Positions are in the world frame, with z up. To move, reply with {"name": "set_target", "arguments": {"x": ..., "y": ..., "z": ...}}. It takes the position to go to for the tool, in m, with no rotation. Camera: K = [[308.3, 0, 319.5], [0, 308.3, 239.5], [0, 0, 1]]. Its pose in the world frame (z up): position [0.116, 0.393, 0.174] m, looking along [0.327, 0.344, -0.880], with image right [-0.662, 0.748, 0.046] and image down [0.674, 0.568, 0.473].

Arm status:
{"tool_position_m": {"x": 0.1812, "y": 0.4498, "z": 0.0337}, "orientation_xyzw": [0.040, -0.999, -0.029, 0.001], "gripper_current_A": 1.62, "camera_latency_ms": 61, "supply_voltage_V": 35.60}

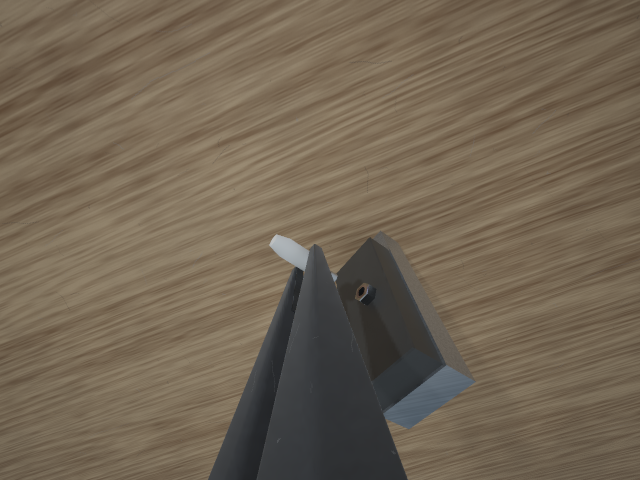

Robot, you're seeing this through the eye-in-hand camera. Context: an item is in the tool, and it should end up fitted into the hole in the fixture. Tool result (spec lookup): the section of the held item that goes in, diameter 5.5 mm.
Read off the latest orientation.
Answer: [0.040, -0.999, -0.029, 0.001]
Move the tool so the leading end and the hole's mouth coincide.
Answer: {"name": "set_target", "arguments": {"x": 0.1797, "y": 0.4698, "z": 0.0295}}
